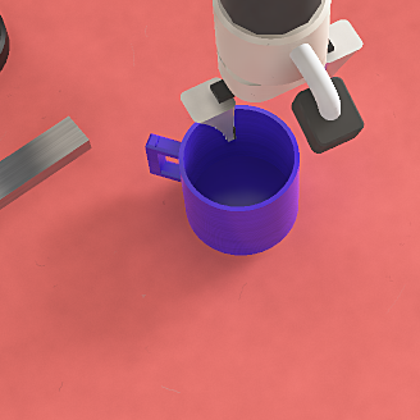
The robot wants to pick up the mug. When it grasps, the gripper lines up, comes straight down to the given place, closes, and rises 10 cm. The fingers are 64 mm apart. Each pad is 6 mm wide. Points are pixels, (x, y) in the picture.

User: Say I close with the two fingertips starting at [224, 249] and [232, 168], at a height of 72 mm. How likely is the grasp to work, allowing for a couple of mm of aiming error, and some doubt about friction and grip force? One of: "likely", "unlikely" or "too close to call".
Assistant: too close to call
